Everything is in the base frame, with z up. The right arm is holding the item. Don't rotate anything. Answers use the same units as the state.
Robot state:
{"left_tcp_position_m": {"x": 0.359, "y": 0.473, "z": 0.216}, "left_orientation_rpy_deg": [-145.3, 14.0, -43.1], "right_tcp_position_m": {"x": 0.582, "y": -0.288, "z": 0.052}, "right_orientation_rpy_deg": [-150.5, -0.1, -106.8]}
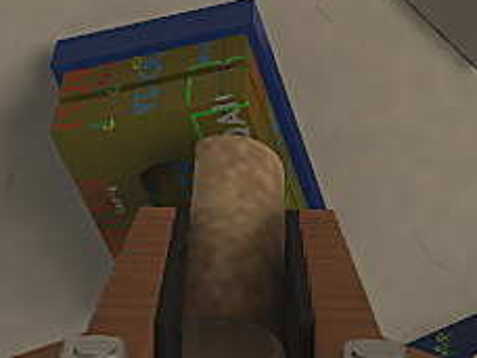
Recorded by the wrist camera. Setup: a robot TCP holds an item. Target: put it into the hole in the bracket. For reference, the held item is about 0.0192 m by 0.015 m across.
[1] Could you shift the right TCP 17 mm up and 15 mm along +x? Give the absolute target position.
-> {"x": 0.597, "y": -0.288, "z": 0.069}
